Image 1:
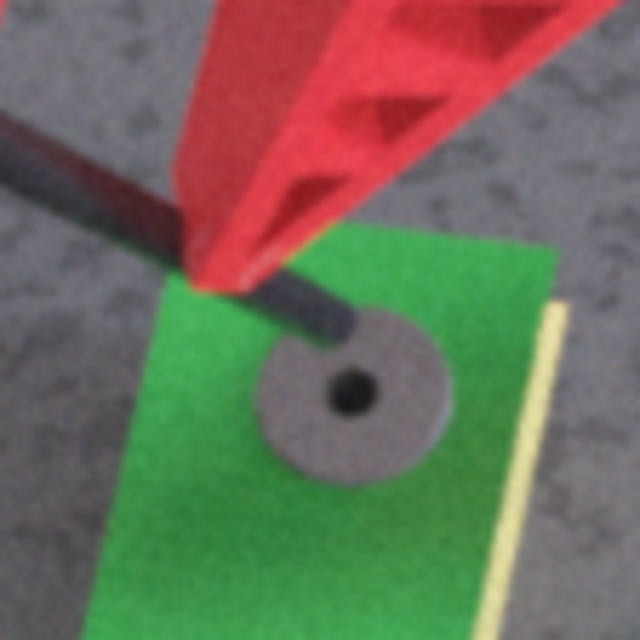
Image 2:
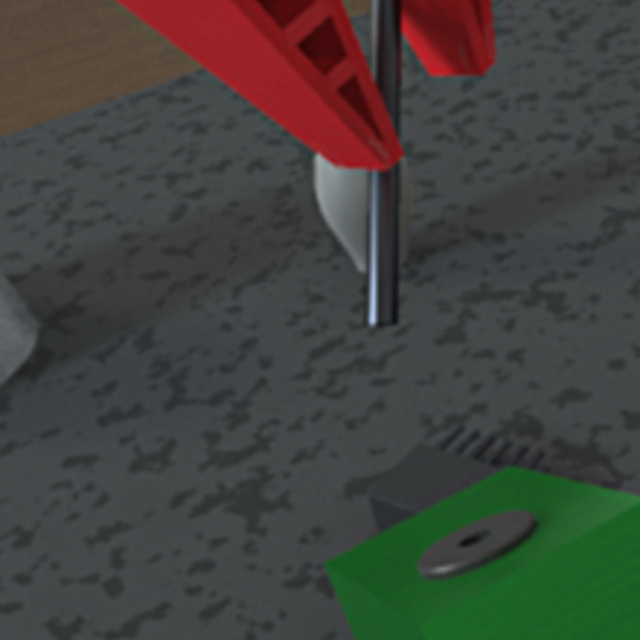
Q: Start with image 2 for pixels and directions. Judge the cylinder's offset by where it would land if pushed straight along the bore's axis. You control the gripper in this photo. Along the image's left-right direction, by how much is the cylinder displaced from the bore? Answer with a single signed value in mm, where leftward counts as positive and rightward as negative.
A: +0.7 mm
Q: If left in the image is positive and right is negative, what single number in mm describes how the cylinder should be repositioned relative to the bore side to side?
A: -0.7 mm
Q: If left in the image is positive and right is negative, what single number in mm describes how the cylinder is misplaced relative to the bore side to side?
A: +0.7 mm
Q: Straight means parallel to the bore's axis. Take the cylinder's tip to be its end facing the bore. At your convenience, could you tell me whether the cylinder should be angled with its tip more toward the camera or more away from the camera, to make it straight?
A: Away
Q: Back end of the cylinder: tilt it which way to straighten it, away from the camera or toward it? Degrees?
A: Toward the camera, 12°
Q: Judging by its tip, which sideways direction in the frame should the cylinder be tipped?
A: Right
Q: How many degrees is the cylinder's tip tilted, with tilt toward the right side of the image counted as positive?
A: -23°
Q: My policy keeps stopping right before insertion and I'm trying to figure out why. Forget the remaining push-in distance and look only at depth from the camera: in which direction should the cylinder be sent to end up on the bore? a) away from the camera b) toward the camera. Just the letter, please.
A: b
